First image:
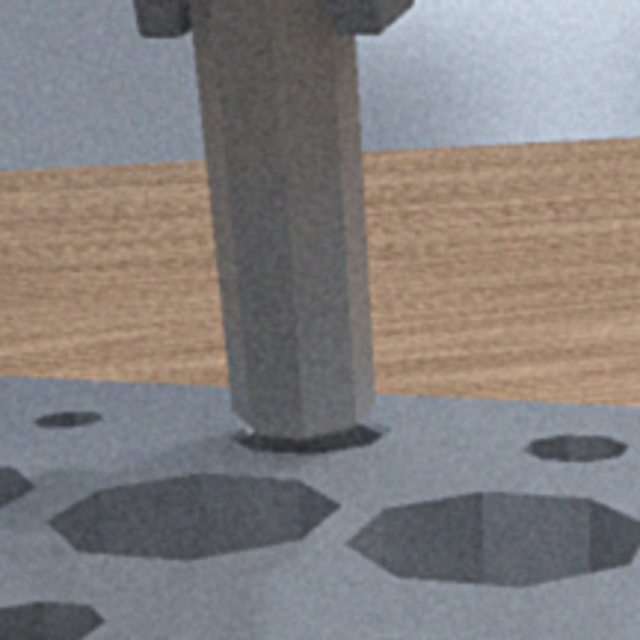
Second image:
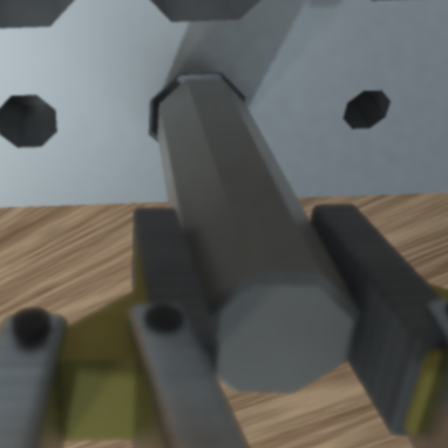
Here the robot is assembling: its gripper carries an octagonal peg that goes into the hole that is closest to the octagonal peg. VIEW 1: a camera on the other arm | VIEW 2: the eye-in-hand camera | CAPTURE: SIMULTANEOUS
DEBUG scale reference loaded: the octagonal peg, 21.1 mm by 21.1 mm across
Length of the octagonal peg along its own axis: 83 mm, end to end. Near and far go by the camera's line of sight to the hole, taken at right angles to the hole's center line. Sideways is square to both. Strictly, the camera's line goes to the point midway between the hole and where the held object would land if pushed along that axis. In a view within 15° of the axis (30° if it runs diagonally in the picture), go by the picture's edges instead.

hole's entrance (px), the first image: (310, 433)
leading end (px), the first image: (304, 413)
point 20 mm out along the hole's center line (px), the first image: (303, 307)
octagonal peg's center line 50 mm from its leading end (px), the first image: (278, 88)
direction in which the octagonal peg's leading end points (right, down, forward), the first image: [0.02, 0.83, 0.56]
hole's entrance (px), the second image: (196, 116)
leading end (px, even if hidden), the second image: (200, 119)
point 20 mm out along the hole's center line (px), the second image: (209, 159)
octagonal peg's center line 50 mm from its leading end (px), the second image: (234, 219)
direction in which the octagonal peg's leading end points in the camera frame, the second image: [0.05, -0.51, 0.86]
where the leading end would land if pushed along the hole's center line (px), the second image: (198, 112)
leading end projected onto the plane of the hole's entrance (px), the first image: (305, 435)
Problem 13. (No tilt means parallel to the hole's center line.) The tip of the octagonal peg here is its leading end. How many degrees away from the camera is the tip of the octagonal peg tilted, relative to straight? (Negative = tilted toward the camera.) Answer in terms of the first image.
9.9°
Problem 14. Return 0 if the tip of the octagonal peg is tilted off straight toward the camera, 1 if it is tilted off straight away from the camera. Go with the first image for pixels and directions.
1
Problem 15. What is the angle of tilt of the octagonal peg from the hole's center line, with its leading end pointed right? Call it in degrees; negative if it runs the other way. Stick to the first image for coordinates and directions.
0.9
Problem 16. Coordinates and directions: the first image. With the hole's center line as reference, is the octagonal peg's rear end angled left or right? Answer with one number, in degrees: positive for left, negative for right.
0.9
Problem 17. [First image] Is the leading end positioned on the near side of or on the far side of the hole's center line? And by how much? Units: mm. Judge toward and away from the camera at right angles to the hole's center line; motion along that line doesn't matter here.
near side, 0.9 mm
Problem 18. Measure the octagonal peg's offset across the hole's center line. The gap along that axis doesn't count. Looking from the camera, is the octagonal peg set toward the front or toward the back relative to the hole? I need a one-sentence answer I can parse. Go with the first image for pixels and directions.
It is set toward the front.
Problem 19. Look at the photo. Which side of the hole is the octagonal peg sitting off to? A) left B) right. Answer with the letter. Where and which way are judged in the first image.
A
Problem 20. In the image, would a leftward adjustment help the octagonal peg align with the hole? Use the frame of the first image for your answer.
No
